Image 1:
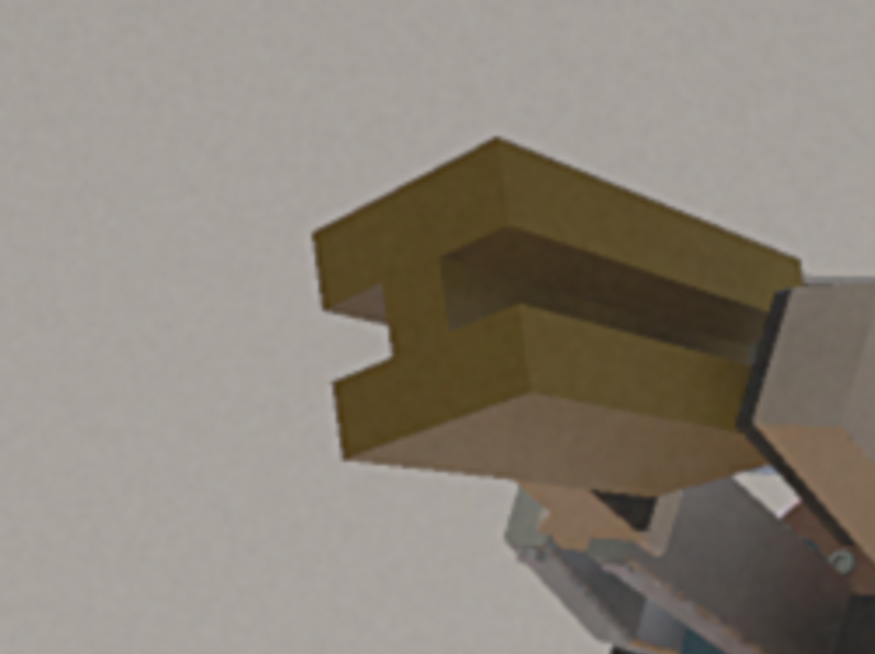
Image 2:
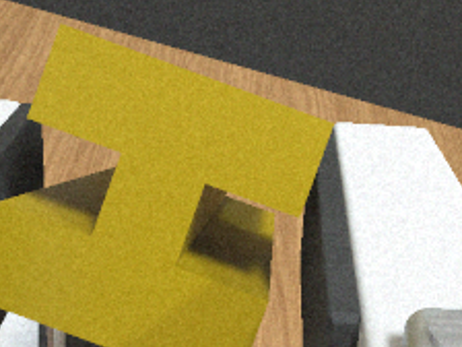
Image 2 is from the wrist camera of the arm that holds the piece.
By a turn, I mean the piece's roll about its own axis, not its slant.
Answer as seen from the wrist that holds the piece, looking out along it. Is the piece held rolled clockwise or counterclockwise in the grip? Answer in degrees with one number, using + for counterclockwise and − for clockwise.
-16
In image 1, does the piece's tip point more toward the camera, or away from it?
Toward
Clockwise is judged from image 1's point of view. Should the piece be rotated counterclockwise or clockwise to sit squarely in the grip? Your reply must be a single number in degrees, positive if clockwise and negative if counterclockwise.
16
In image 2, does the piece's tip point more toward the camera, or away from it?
Away
